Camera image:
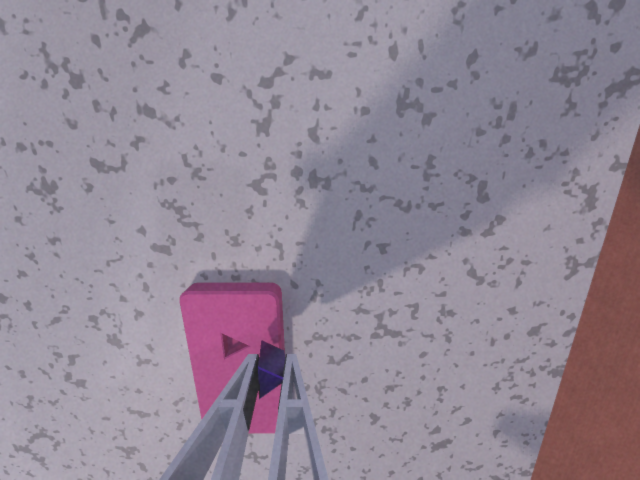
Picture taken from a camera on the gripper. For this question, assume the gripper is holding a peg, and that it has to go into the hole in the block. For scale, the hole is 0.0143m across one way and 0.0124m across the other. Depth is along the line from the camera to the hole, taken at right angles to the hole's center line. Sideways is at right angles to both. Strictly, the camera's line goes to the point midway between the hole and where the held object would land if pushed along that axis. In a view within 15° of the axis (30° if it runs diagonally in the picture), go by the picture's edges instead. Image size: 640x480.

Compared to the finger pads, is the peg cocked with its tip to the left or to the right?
left

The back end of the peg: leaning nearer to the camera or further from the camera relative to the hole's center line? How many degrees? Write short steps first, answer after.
Tip at [269, 351]
20 mm back along its center line: [268, 372]
If it were straight, that would be at [259, 387]
The difference has a component of 13.9 px nearer to the camera
At about 2.0 px/mm, that's 13.9 / 2.0 = 7.0 mm
Its back end leans asin(7.0 / 20) = 20° that way, so its tip points further from the camera
=> nearer, 20 deg

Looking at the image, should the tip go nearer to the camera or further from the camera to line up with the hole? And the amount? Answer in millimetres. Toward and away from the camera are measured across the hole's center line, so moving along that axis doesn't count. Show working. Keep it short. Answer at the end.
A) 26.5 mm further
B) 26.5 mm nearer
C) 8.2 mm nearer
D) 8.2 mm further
Tip at [269, 351], hole at [231, 346]
Gap along the axis ≈ 4.9 mm
Pushed straight in, it lands at [271, 344]
Its miss has a component of 13.7 px nearer to the camera
Scale that way ≈ 1.67 px/mm
Offset = 13.7 / 1.67 = 8.2 mm
=> D
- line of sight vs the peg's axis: 23 deg
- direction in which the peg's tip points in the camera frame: [-0.18, 0.02, 0.98]
